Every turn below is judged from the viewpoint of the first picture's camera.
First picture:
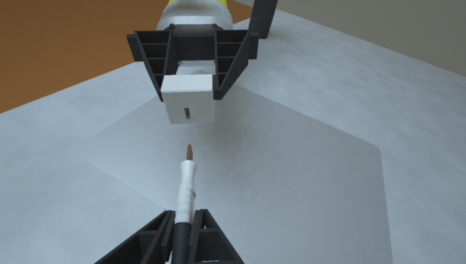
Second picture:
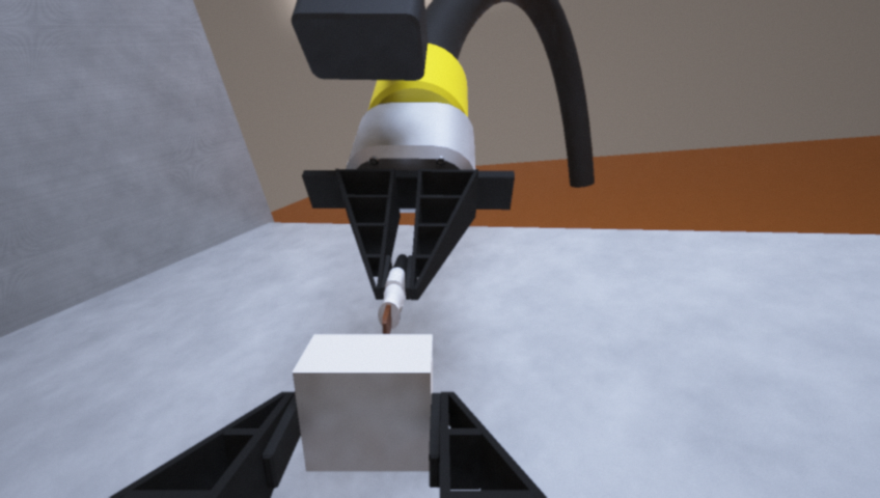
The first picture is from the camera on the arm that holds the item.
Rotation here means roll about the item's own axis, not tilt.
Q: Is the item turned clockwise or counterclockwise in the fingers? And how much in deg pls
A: 0°
